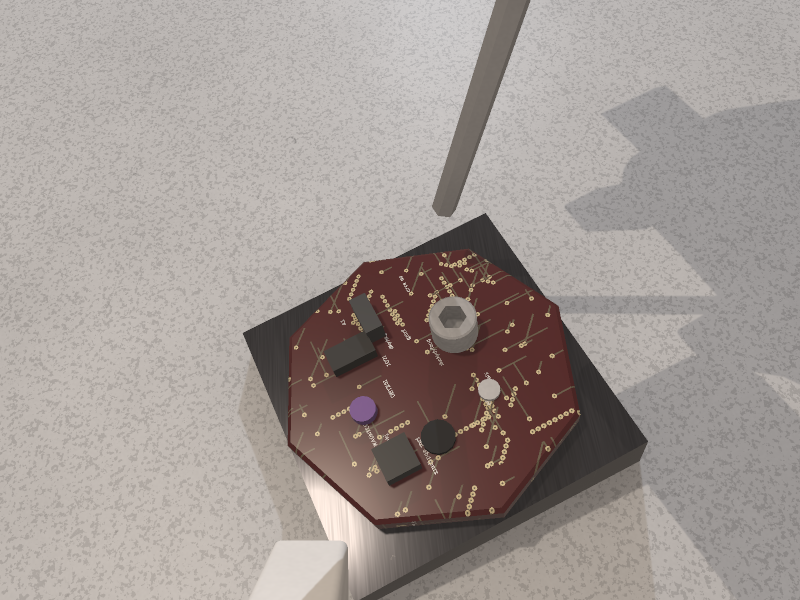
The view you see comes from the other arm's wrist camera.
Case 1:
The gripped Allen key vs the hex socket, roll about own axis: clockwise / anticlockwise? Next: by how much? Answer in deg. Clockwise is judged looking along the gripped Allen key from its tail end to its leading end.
3° anticlockwise

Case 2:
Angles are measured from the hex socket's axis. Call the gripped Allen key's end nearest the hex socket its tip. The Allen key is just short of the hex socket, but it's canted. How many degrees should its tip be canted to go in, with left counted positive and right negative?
-17°

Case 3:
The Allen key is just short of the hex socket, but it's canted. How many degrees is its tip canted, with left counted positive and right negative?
+17°

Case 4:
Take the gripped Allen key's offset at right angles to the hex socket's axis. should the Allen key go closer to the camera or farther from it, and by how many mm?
closer to the camera, 21.9 mm

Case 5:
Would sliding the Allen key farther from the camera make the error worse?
Yes

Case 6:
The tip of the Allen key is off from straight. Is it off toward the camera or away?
toward

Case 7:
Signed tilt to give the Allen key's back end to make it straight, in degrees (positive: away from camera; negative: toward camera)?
-2°

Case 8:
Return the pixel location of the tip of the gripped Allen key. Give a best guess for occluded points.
x=443, y=209

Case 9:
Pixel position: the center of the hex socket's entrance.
x=452, y=316

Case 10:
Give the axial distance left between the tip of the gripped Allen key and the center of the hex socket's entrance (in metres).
0.0100

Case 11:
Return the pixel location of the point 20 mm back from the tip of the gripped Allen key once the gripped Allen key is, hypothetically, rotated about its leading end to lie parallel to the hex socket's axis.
x=435, y=149

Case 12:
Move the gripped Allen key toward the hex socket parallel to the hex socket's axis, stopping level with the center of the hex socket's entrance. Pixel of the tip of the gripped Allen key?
x=447, y=234

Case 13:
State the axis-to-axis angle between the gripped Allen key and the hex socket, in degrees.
18
